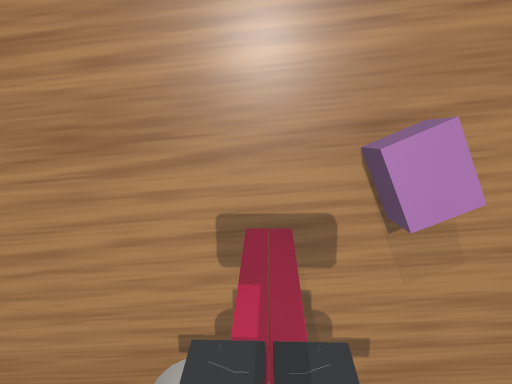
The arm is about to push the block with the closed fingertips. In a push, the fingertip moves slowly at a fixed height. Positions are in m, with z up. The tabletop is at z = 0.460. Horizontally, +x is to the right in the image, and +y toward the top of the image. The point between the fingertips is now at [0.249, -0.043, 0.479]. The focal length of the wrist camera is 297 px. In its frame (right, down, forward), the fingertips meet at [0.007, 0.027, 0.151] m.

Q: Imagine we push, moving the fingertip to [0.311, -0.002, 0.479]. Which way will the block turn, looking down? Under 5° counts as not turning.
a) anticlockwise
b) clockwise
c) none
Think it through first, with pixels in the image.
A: The push goes from [268, 245] to [399, 166].
In the image, it goes mostly right.
The center of mass is at [418, 173]. Projected to the push's height, it's at [423, 174].
The push's line passes above the center of mass.
Pushing right, above the center of mass, turns it clockwise.
Answer: b

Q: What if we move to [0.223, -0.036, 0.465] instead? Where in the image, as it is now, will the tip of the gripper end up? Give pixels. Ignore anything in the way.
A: [221, 225]

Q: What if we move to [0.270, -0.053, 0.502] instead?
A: [315, 287]

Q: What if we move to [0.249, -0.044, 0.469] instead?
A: [268, 241]

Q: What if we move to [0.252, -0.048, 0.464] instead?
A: [273, 245]
